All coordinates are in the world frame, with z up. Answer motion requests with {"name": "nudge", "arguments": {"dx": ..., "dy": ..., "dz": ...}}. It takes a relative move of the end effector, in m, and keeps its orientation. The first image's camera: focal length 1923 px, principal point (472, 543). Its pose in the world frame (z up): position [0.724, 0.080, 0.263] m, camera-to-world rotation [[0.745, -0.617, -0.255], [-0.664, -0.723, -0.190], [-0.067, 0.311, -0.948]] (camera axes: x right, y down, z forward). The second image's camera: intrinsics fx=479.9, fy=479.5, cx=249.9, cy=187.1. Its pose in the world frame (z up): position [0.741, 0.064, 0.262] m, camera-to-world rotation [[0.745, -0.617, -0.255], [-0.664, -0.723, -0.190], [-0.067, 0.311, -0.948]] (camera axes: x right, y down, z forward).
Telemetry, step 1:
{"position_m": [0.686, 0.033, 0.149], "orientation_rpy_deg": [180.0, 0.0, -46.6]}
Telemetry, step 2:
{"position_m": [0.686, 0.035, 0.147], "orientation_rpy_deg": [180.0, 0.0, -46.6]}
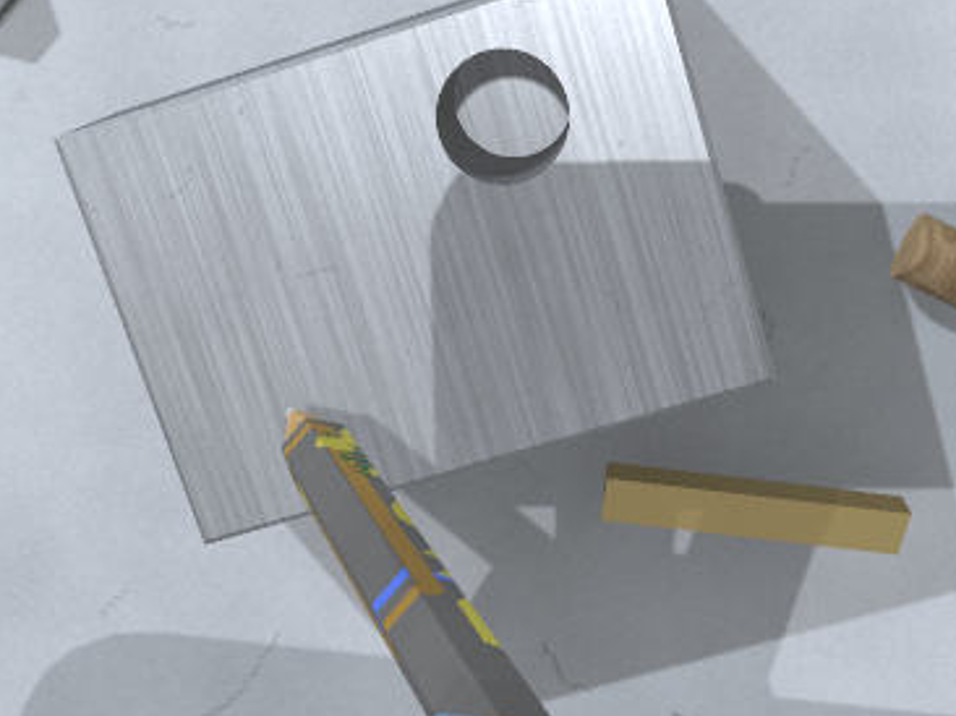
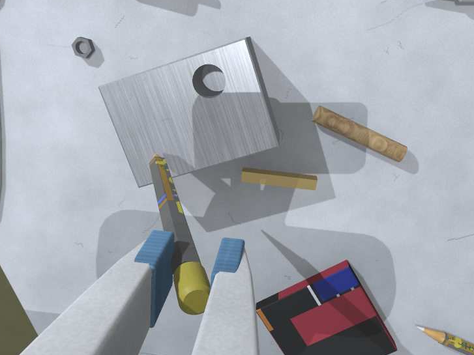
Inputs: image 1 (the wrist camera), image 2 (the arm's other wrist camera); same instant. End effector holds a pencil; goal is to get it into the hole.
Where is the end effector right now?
[0.686, 0.035, 0.147]

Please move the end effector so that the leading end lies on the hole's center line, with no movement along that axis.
{"name": "nudge", "arguments": {"dx": 0.039, "dy": 0.008, "dz": 0.000}}

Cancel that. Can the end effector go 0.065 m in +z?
{"name": "nudge", "arguments": {"dx": 0.000, "dy": 0.000, "dz": 0.065}}
